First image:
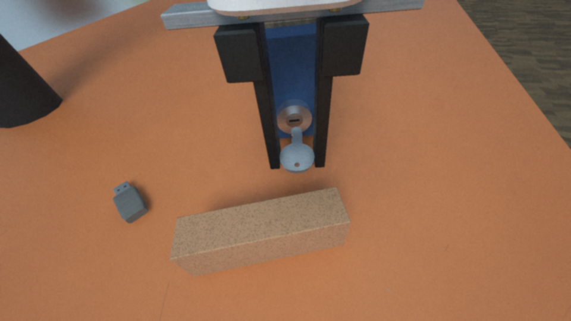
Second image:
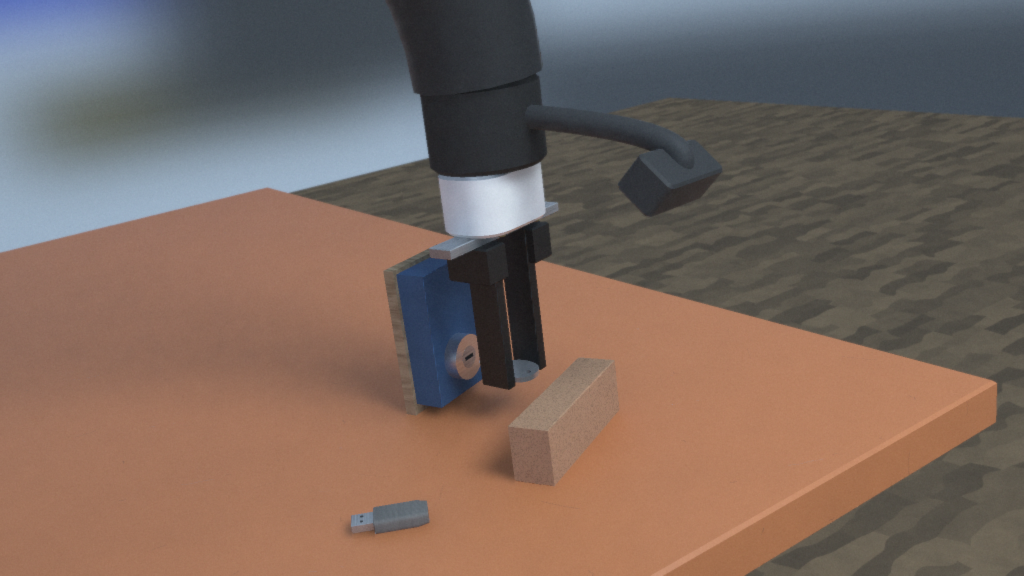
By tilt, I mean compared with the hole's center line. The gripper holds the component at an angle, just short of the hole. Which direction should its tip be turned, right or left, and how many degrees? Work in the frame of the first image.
Left, 6 degrees
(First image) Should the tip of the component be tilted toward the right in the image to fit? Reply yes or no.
no
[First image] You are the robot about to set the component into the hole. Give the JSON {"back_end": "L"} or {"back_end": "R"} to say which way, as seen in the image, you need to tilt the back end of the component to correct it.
{"back_end": "R"}
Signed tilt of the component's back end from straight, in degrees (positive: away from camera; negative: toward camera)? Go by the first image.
+5°
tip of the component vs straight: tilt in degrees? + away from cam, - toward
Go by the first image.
-5°
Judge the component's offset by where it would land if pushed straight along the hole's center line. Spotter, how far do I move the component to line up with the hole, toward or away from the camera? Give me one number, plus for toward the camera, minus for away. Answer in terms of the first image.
+1 mm
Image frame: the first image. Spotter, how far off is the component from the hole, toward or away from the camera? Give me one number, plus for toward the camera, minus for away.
-1 mm
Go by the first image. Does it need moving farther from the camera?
No.
